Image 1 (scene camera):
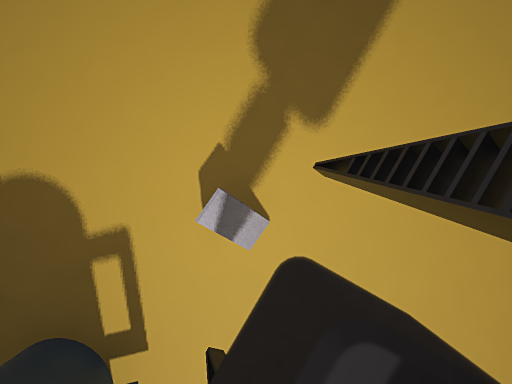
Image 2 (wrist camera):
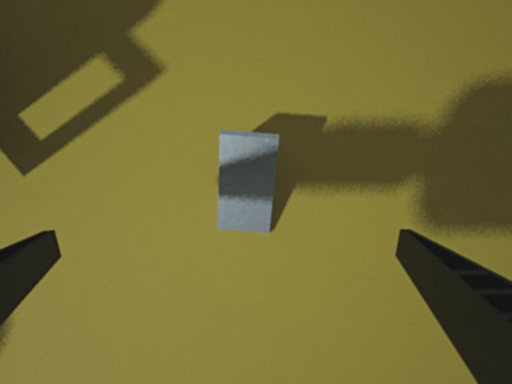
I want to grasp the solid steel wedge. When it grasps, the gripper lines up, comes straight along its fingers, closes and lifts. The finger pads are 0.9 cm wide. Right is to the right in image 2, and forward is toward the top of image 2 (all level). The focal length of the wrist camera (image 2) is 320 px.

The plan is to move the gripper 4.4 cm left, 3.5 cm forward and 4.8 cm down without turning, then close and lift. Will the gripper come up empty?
Yes

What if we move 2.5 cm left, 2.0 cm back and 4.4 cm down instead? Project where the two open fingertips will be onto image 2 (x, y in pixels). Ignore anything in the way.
(57, 288) and (300, 287)
